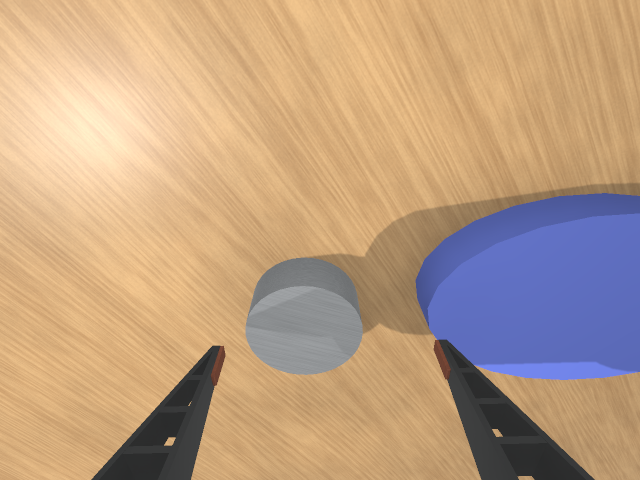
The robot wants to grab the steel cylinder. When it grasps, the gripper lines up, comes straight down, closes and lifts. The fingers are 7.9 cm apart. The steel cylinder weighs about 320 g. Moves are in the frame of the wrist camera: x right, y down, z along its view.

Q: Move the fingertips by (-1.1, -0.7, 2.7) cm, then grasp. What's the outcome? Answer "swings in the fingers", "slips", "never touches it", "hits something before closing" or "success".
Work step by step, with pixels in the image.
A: Open fingertips: (218, 316) and (391, 312)
Their height above the table: 0.9 cm
Way in: clear.
The fingers overlap it by 1.3 cm from their tips.
Width at the pads: 4.9 cm
Once gripped, the pads press on it head-on.
Weight: about 320 g
Center of mass: (304, 317), 0.0 cm horizontally from the middle of where it's gripped
The pads can hold that.
Answer: success

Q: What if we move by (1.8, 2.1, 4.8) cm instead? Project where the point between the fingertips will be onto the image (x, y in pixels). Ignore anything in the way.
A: (361, 359)

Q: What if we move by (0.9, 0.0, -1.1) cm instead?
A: (357, 357)

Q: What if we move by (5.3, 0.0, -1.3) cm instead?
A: (485, 359)

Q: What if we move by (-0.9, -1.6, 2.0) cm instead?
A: (307, 296)

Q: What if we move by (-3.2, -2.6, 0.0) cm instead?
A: (245, 278)

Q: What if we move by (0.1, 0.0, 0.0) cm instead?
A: (330, 347)
